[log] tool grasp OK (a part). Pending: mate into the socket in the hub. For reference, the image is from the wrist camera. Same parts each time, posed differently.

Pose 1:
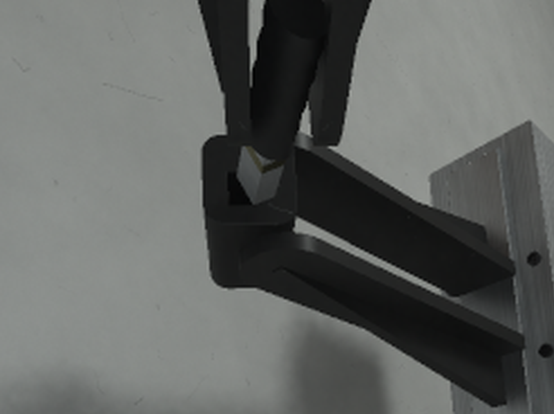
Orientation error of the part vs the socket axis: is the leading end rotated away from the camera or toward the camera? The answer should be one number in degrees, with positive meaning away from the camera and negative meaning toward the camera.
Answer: -1
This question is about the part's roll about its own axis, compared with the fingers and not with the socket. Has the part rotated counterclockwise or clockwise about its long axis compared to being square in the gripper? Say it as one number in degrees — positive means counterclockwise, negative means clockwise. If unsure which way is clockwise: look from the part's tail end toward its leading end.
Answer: 27
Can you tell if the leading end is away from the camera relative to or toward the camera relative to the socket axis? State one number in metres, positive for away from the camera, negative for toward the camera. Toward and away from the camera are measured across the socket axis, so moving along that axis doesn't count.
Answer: -0.002

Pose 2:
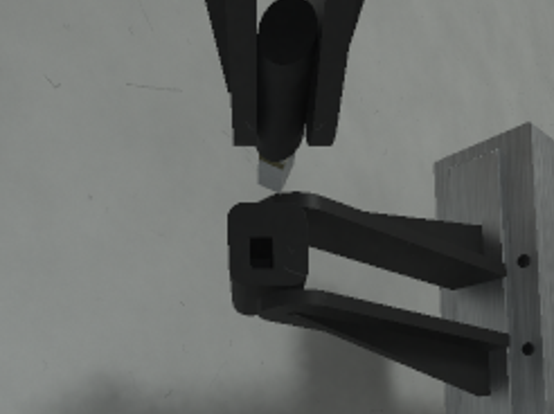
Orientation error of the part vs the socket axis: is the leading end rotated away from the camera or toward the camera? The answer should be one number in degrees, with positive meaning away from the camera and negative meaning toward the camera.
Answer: -1
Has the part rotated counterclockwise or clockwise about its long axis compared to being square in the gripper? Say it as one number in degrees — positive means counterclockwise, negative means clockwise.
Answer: -25
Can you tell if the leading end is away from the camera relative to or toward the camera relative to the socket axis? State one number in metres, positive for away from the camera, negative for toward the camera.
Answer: 0.008

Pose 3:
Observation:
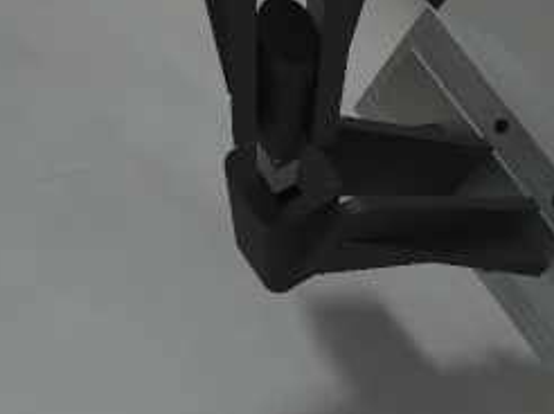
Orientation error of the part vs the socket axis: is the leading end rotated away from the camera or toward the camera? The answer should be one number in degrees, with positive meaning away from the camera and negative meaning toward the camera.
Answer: 9
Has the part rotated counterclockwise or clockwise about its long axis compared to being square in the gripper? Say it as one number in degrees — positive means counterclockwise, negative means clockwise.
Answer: 28
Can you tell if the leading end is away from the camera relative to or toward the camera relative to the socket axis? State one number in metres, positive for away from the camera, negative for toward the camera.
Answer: 0.002

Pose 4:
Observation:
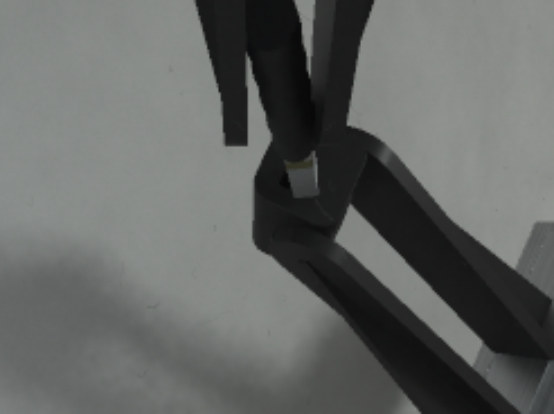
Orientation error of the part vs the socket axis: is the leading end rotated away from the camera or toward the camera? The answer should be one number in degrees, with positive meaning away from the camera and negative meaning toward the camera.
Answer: -3
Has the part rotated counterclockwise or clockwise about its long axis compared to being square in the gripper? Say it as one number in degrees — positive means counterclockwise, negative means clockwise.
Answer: -1
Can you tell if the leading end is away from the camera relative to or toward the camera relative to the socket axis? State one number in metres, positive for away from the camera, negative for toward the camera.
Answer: -0.002

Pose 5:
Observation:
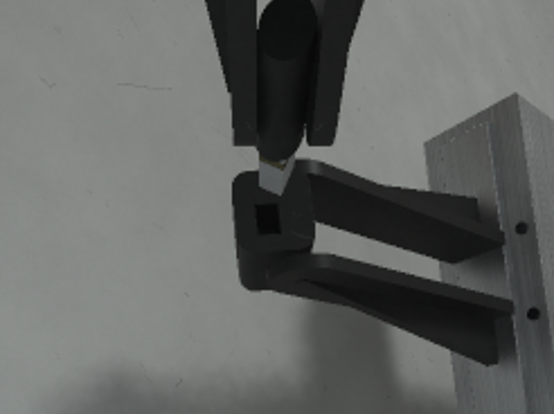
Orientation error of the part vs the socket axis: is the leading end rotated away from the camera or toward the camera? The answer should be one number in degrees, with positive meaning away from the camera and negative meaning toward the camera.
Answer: 0
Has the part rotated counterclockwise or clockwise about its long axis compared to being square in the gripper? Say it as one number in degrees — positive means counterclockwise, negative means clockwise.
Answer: -25
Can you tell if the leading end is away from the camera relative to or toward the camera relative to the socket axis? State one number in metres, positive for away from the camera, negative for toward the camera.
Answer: -0.003
